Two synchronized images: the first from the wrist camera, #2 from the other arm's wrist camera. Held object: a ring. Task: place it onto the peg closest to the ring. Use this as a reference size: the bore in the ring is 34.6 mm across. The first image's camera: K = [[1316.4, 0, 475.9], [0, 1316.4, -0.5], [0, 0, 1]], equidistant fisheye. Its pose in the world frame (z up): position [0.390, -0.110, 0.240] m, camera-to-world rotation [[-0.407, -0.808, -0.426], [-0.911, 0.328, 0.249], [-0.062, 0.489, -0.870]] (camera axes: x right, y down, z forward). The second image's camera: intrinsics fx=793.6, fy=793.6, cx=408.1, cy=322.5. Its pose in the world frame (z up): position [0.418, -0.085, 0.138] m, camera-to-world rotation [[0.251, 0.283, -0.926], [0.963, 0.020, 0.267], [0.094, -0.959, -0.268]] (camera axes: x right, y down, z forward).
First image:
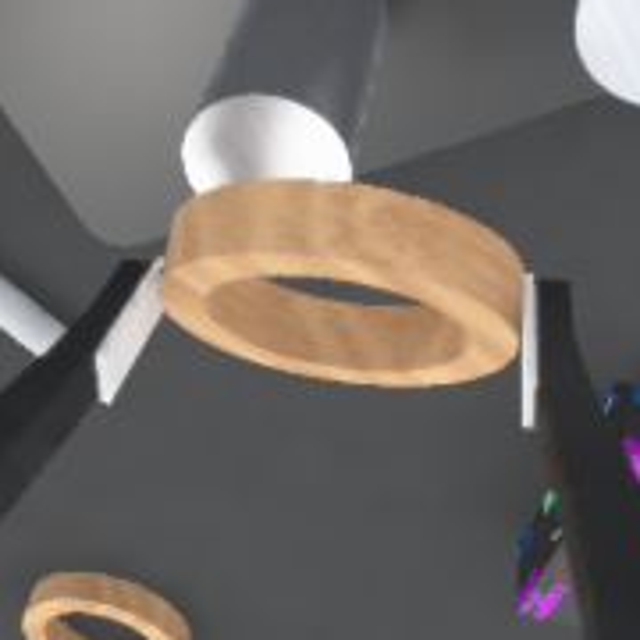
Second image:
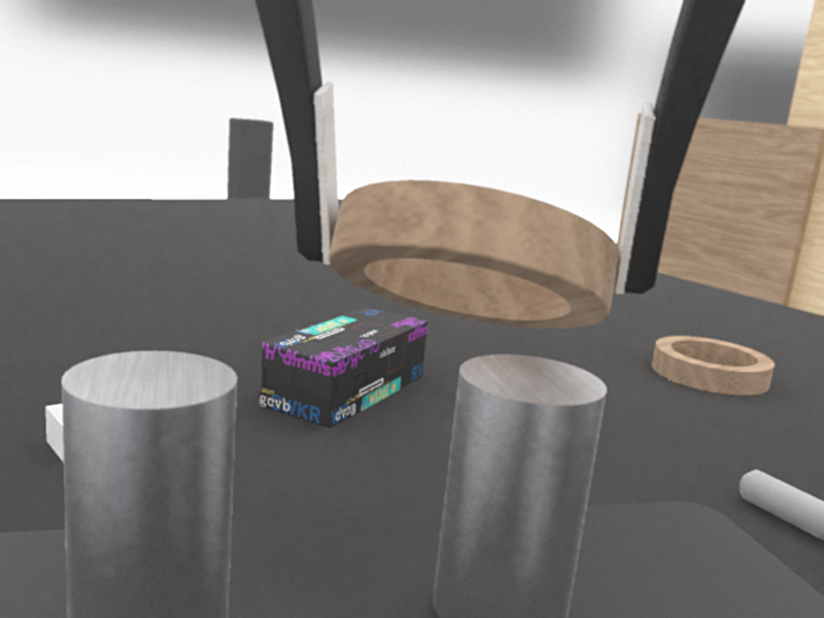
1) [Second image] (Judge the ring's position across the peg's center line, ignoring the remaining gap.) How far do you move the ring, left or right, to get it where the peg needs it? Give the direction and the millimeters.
12 mm right
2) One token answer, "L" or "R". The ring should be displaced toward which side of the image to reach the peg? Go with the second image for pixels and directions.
R
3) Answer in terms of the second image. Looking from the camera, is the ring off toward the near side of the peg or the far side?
Far side
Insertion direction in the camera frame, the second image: [-0.09, 0.96, 0.27]
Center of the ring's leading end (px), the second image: (466, 292)
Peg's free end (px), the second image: (532, 377)
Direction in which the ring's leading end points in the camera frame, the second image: [-0.20, 0.96, -0.17]
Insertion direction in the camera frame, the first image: [0.06, -0.49, 0.87]
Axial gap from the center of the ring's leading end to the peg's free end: 11 mm
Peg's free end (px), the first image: (265, 165)
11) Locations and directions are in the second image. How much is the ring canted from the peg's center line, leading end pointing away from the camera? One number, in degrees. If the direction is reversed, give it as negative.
-26
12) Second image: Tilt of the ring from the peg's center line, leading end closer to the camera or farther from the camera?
Closer
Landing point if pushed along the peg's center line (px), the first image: (358, 205)
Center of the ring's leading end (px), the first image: (347, 257)
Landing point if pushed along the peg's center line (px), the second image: (458, 355)
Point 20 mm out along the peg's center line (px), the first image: (235, 260)
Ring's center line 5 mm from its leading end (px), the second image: (471, 263)
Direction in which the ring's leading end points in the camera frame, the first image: [0.10, -0.82, 0.56]
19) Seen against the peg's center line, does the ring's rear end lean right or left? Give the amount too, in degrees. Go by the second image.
Right, 3°
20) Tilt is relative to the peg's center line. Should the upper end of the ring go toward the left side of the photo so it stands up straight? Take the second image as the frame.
Yes
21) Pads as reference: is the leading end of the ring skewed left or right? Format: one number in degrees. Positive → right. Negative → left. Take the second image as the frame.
-4
